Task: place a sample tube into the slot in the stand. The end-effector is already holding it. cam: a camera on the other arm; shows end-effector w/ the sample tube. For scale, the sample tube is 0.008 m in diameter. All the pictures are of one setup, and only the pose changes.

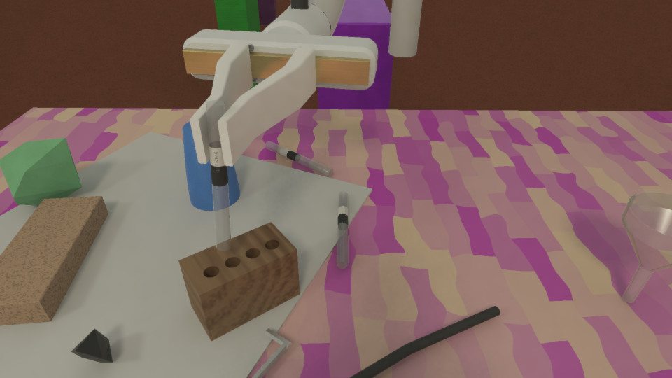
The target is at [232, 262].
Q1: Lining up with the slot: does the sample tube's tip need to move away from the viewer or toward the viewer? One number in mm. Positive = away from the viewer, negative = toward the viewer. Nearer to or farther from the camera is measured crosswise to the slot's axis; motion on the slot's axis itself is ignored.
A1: 0

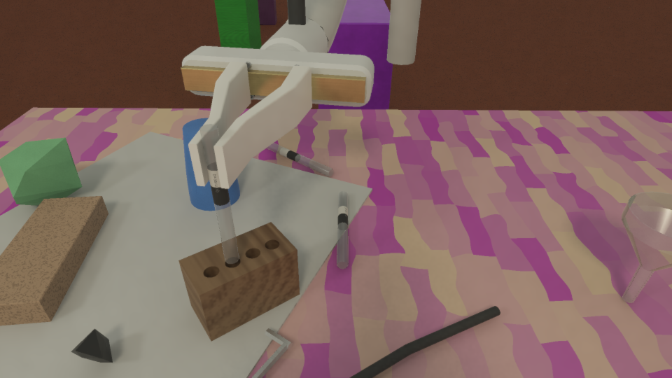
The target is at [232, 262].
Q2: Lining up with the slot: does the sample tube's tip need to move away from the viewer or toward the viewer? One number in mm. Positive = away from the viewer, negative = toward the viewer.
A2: 0

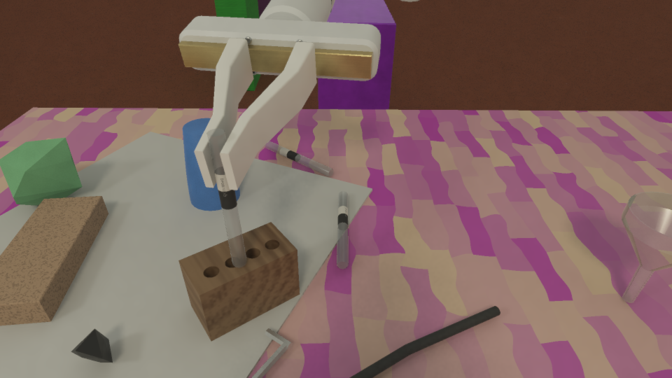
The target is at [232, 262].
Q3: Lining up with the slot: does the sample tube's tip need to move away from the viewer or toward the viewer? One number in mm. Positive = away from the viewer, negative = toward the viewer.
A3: 2

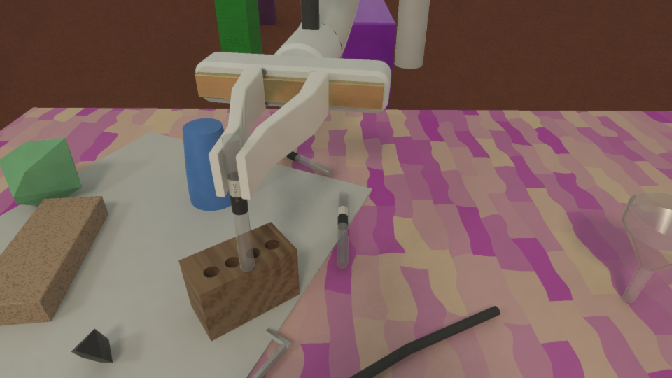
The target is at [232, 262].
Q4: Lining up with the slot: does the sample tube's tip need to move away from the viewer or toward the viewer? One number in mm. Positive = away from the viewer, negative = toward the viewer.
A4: 8

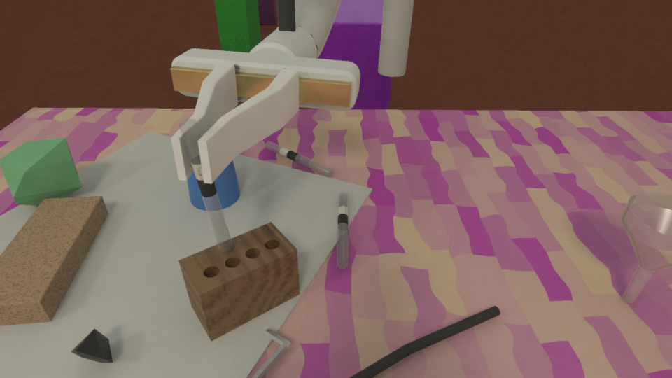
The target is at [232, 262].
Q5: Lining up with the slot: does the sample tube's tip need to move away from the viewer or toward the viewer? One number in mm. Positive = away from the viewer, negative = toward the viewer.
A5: -11

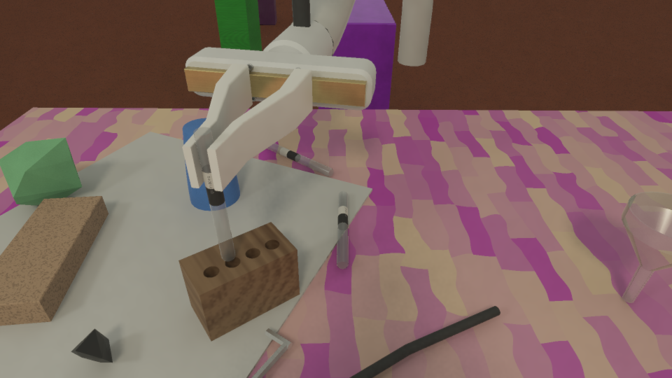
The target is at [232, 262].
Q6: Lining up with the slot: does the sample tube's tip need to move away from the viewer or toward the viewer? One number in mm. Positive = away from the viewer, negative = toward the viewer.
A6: -5

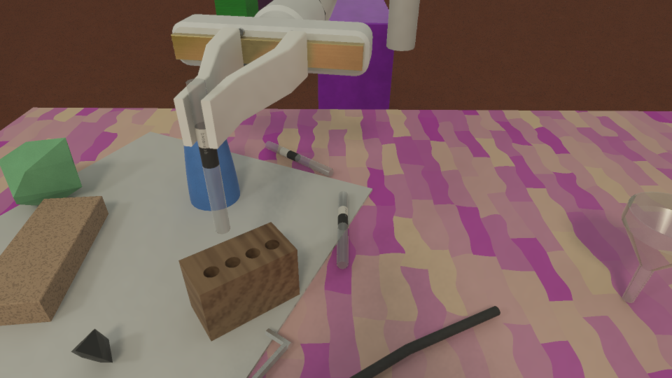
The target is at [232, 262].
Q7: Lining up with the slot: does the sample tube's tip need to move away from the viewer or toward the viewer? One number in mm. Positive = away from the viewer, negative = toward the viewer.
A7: -1
